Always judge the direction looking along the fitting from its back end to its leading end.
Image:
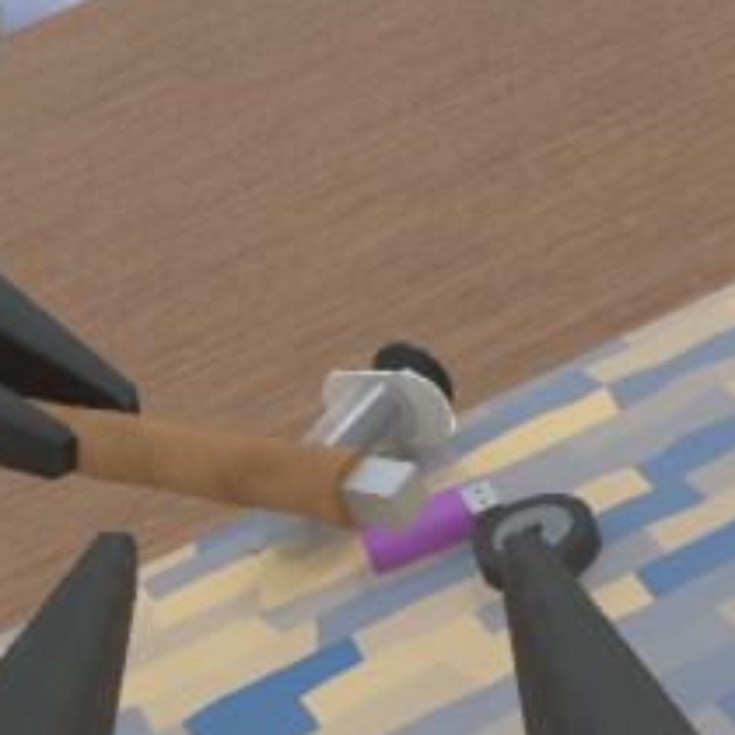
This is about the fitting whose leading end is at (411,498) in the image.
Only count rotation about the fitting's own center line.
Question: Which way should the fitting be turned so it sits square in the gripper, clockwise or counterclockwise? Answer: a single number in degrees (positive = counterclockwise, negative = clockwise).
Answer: +15
